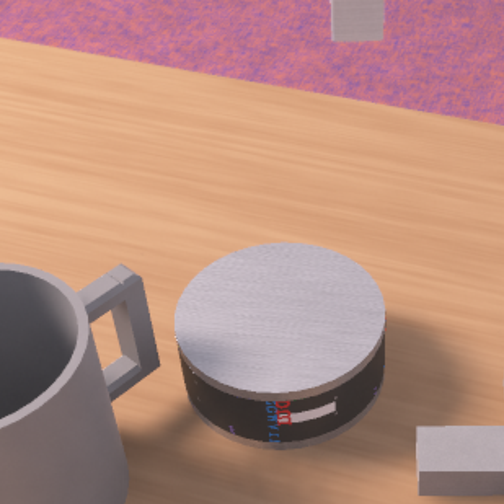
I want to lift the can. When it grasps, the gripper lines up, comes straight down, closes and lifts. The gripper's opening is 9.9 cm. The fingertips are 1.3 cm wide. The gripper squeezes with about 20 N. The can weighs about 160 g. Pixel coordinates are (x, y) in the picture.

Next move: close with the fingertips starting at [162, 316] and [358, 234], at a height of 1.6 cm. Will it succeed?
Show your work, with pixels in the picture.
Way in: clear.
The fingers overlap it by 1.9 cm from their tips.
They only catch its edge, so the first finger pushes it aside.
Answer: No
